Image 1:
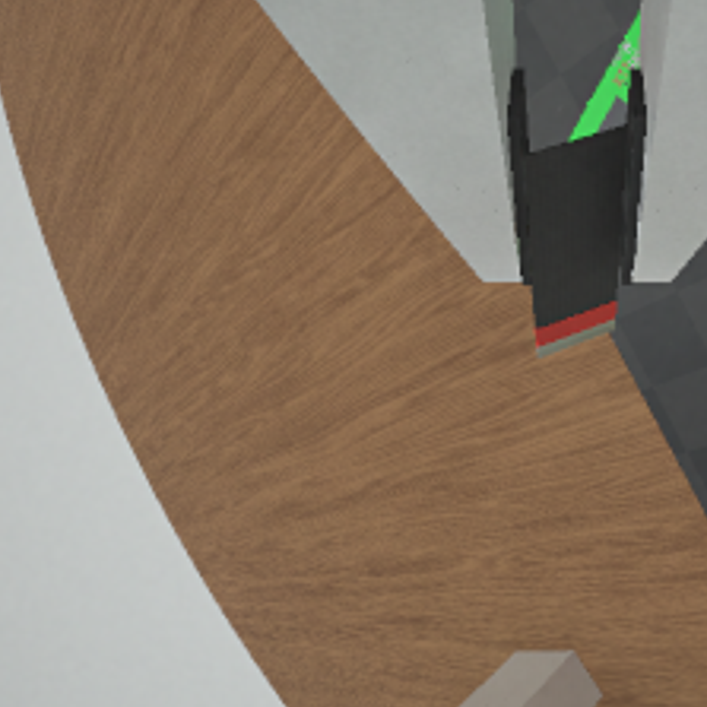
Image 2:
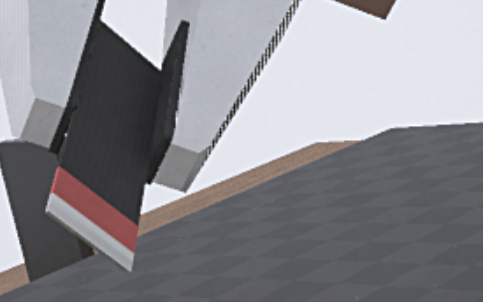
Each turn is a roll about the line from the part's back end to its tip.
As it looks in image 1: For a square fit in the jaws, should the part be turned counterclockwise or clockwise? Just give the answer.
clockwise
